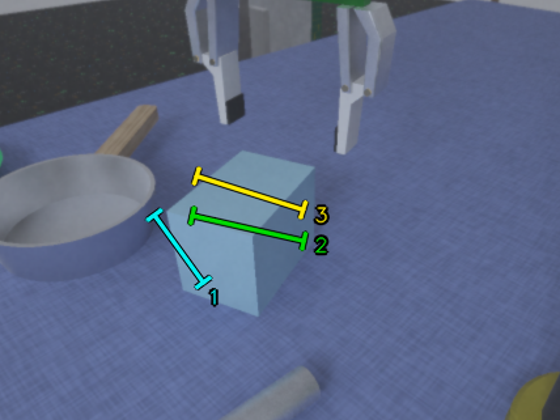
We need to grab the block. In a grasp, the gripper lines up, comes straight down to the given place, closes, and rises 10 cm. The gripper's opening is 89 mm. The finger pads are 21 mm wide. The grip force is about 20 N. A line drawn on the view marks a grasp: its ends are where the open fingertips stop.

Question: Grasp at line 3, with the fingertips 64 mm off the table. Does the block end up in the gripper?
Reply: Yes.
